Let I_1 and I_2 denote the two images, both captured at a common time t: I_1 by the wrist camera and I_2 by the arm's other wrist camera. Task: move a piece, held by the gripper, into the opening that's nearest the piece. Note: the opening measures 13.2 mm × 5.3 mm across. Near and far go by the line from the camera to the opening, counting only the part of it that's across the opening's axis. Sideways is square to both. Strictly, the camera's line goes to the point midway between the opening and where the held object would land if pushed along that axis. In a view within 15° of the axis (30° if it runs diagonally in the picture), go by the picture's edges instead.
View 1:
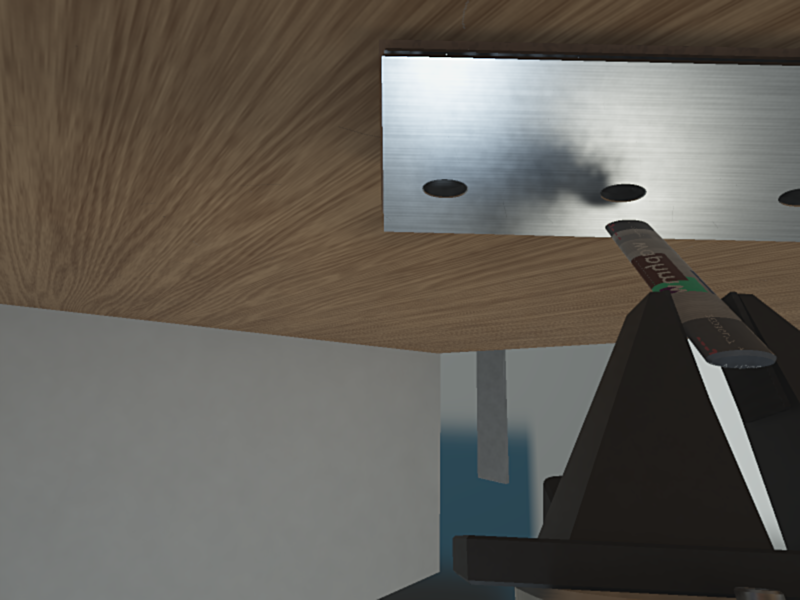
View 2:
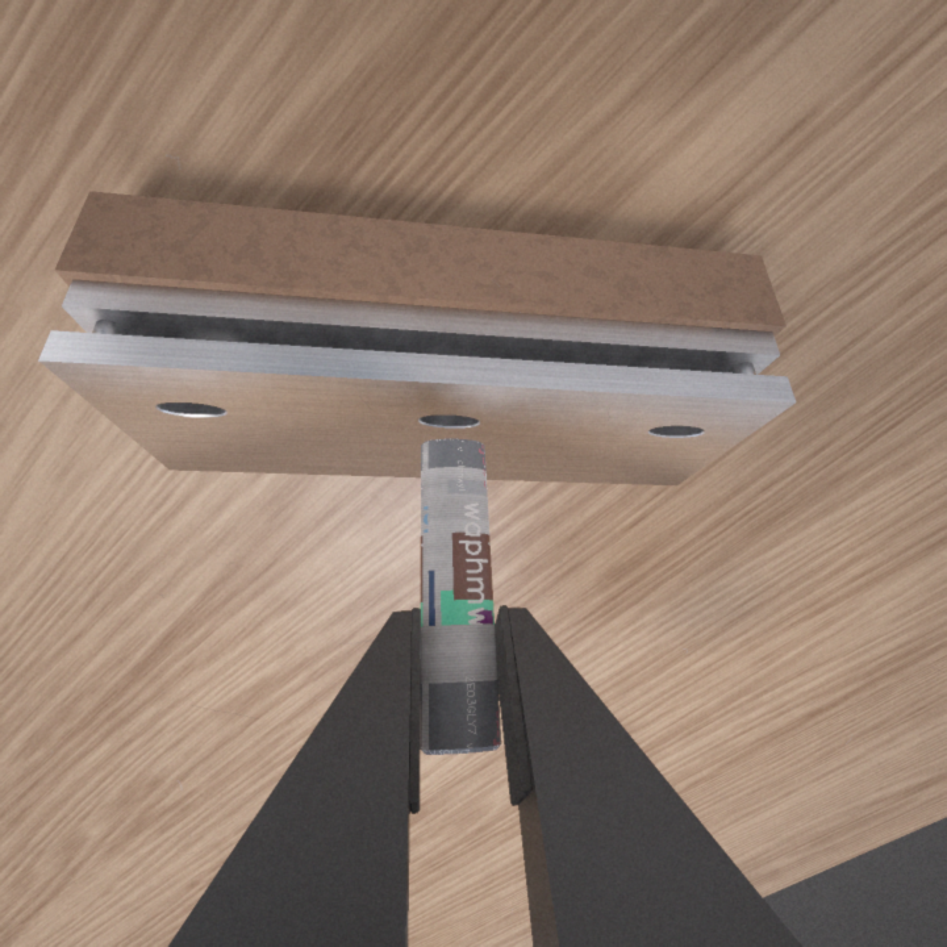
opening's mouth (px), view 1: (623, 193)
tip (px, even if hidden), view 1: (626, 225)
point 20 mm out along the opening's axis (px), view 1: (655, 224)
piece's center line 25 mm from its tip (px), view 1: (667, 274)
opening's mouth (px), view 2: (449, 421)
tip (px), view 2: (452, 442)
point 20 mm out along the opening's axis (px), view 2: (449, 507)
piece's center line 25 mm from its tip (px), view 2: (456, 567)
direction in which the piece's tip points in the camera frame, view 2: [-0.04, -0.92, 0.39]
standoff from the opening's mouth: 0.8 cm
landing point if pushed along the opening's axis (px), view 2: (452, 406)
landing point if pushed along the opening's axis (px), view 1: (614, 213)

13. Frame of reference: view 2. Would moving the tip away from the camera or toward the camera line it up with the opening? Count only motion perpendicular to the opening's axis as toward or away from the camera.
away

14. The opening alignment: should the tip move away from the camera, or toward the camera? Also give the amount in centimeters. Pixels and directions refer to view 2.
away, 0.6 cm

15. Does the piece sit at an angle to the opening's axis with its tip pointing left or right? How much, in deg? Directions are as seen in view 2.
left, 1.4 degrees

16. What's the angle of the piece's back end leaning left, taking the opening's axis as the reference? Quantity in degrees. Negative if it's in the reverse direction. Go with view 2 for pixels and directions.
-1.4

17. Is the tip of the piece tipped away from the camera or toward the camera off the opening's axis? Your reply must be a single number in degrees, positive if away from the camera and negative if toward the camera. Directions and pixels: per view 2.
0.0

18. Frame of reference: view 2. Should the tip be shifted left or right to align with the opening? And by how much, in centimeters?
left, 0.1 cm
